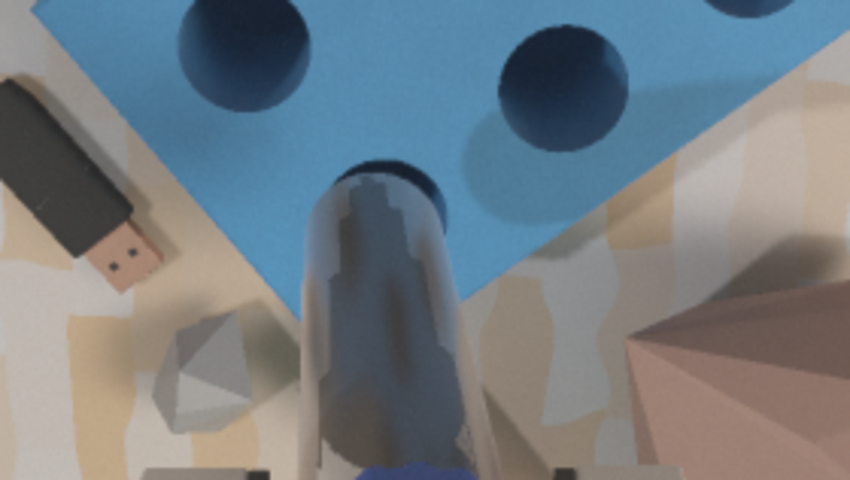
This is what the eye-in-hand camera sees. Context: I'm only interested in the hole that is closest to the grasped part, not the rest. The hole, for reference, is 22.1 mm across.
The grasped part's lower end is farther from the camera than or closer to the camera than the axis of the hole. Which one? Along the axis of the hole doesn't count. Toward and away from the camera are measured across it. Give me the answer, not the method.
closer

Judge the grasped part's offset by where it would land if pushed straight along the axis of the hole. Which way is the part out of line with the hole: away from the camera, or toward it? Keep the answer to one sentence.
It is out of line toward the camera.

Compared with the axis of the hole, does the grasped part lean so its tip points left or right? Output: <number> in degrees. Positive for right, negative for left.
-1

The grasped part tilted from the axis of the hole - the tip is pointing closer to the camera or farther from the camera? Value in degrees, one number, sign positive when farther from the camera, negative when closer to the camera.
4

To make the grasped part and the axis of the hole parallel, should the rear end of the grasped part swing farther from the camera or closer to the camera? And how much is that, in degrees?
farther, 4 degrees
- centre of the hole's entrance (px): (384, 219)
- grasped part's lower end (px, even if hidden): (373, 238)
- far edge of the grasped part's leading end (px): (375, 297)
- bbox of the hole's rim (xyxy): [320, 158, 448, 278]
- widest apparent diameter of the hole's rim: 127 px
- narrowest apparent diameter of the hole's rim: 119 px
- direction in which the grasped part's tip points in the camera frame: [-0.06, -0.35, 0.94]
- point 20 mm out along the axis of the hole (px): (386, 262)
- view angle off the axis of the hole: 20 degrees
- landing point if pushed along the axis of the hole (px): (372, 169)
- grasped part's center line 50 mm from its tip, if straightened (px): (375, 380)
